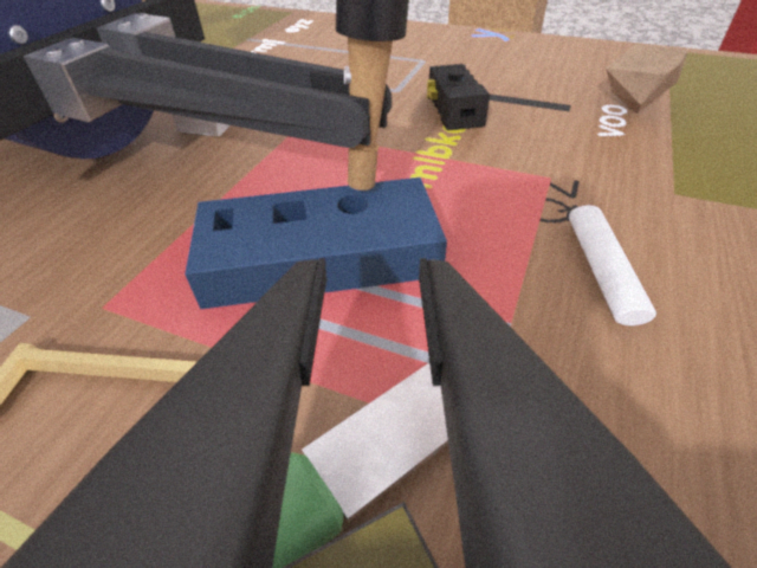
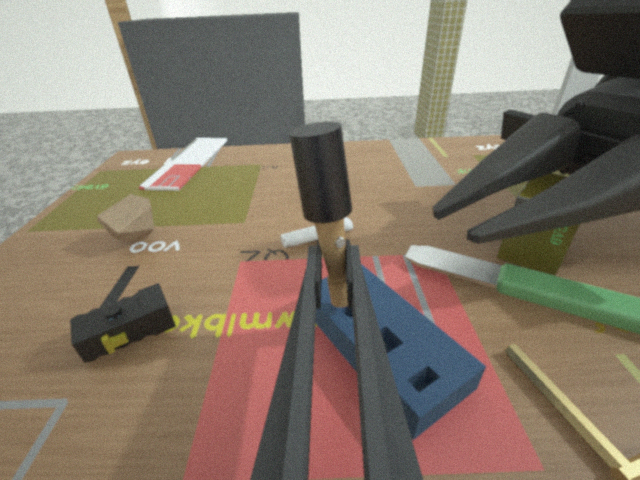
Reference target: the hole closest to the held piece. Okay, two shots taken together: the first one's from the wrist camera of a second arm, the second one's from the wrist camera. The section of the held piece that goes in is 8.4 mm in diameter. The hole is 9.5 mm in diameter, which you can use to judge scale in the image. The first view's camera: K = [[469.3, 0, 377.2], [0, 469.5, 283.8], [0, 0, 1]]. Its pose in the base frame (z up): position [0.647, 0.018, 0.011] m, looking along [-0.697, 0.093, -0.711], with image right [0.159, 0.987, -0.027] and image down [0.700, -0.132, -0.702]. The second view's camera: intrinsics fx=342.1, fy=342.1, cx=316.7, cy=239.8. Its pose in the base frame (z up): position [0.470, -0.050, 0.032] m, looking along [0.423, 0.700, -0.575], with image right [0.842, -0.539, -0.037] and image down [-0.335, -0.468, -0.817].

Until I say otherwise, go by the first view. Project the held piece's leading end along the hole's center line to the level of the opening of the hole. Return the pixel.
(362, 195)

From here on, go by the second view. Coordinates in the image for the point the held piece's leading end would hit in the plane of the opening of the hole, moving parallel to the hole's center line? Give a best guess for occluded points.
(341, 308)

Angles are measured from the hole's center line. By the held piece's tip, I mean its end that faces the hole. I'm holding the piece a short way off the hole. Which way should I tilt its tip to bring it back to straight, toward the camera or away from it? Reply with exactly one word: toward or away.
away

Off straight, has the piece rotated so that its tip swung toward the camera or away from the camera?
Toward the camera

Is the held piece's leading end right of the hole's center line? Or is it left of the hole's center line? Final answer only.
Left

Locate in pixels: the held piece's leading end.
(341, 300)

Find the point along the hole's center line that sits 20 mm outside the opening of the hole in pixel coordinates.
(355, 271)

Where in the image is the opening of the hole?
(353, 309)

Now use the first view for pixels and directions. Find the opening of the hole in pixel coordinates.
(353, 204)

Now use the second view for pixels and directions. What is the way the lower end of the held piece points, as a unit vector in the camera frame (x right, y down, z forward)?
[0.15, 0.84, 0.51]

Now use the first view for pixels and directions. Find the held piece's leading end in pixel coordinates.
(361, 183)

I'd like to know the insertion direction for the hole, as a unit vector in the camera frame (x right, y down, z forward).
[0.03, 0.70, 0.71]

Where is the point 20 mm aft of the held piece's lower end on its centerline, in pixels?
(365, 117)

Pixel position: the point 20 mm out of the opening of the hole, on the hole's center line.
(348, 142)

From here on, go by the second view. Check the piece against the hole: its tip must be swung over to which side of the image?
Left

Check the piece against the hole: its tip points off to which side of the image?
Right

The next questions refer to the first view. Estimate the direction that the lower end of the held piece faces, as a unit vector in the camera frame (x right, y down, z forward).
[-0.08, 0.75, 0.65]

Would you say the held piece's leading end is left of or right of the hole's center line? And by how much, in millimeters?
Right, 2.9 mm

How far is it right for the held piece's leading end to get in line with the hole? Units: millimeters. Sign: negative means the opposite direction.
-2.9
